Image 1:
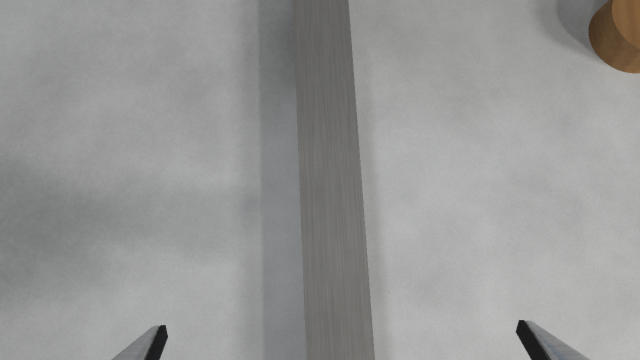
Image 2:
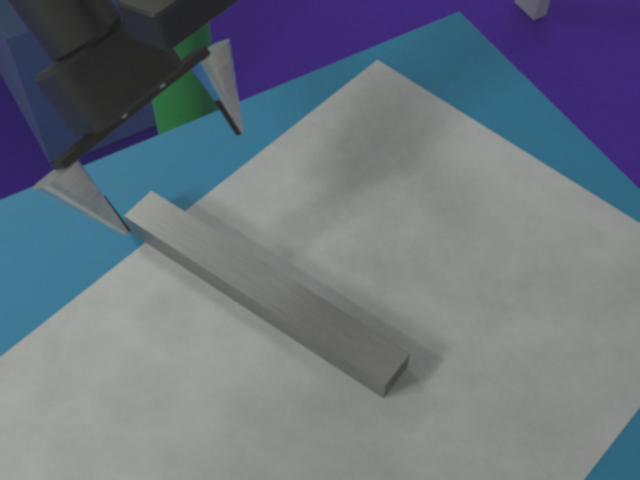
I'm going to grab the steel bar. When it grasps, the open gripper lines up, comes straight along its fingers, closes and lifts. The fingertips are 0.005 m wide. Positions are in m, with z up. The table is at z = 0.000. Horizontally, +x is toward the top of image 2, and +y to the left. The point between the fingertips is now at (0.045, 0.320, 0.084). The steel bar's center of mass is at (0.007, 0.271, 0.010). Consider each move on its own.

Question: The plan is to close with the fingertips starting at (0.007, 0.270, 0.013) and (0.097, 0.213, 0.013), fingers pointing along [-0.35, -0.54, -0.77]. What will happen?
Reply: A finger hits the steel bar on the way in.

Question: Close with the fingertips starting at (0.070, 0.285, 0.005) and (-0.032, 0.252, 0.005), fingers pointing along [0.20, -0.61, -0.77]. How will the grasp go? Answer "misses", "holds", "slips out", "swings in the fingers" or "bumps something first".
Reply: slips out

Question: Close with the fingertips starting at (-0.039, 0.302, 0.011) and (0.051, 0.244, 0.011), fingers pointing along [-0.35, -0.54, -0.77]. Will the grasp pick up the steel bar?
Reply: Yes

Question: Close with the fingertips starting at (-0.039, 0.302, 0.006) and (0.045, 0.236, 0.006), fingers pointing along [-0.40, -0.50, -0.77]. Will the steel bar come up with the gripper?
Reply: Yes

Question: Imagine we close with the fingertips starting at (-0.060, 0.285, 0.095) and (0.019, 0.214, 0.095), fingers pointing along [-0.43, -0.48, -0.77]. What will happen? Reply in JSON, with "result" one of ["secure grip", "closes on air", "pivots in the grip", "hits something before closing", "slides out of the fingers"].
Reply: {"result": "closes on air"}

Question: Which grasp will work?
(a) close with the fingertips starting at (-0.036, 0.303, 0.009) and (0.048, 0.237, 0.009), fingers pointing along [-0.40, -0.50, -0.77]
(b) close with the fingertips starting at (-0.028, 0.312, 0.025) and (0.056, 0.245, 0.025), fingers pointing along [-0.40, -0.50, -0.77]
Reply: (a)

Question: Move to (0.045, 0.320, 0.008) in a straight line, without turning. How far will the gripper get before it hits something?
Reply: All the way

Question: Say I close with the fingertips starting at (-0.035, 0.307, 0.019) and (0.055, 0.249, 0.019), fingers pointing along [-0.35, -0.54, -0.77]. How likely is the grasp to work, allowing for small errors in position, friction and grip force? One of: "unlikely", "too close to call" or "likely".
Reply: too close to call

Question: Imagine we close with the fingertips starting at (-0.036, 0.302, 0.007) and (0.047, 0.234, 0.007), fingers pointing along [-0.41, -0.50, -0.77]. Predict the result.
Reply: It's held firmly, and lifts cleanly.

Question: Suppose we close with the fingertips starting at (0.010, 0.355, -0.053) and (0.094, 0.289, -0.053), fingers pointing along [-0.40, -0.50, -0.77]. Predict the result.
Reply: A finger hits the table on the way in.

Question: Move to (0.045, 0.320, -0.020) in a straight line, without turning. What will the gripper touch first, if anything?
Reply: The table

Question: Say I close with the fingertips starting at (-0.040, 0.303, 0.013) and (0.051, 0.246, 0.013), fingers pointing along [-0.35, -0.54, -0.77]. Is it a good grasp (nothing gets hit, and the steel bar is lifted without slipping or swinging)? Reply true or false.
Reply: true

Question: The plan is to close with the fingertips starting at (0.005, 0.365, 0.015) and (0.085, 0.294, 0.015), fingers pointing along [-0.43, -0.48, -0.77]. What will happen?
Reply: It swings in the fingers, since they grip too far from its center of mass.
